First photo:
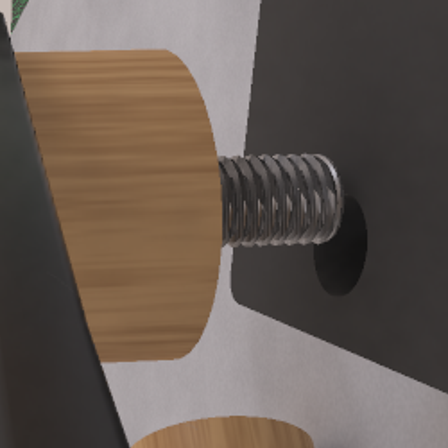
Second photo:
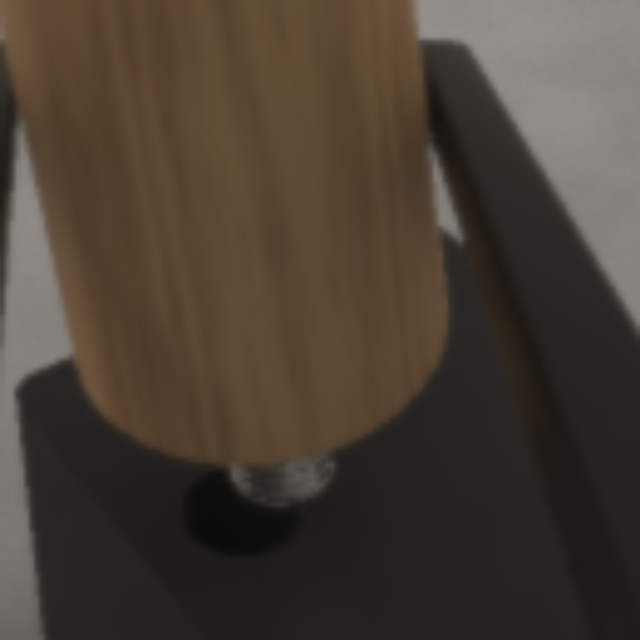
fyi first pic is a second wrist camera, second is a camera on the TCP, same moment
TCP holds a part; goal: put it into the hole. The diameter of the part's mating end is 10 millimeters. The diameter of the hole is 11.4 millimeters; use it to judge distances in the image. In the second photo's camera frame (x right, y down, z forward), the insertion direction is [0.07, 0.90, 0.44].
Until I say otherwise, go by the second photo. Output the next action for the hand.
Swing the part's back end 5° to the right and 5° away from the viewer, pivoting on its tip. Shift the part 3.9 mm to the left and 3.0 mm toward the viewer. Then slide it straight in.
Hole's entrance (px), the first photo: (339, 245)
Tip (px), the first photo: (322, 198)
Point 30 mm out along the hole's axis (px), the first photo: (71, 219)
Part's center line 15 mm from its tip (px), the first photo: (190, 202)
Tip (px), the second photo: (282, 466)
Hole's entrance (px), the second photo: (242, 509)
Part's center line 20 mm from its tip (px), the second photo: (256, 307)
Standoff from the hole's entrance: 2.3 mm
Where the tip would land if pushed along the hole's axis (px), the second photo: (283, 485)
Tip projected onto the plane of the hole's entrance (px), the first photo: (342, 200)
